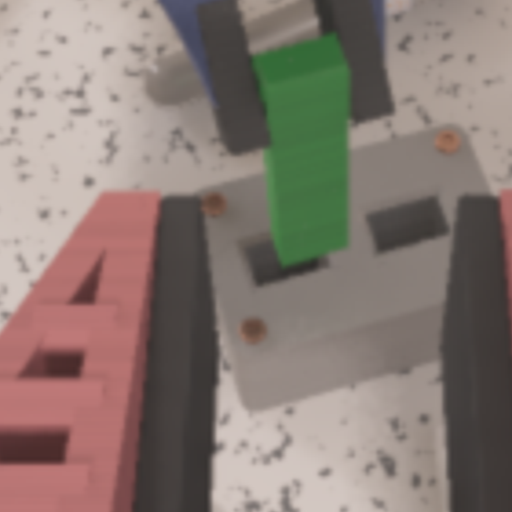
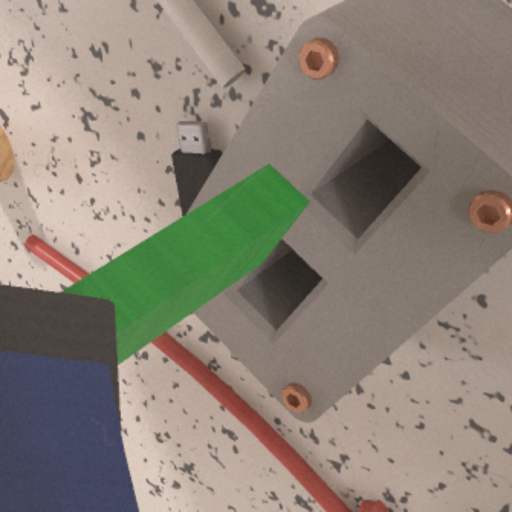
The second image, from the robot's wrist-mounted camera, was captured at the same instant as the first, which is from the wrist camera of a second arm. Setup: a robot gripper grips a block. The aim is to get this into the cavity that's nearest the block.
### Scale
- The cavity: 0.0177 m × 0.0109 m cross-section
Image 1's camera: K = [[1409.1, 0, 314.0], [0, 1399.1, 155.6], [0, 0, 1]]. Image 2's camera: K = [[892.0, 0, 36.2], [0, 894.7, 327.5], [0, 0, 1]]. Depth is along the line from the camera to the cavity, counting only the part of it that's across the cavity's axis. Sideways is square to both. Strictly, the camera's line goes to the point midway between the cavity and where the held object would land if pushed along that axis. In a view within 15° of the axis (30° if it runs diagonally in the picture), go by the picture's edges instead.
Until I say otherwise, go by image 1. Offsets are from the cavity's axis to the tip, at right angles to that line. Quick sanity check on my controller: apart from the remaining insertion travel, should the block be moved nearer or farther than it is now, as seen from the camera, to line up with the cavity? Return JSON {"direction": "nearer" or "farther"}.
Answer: {"direction": "farther"}
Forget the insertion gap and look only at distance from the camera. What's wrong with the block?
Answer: Too close to the camera.
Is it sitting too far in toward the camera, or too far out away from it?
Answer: Too far in toward the camera
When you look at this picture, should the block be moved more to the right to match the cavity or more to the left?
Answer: left
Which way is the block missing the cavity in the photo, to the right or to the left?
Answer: It's missing it to the right.
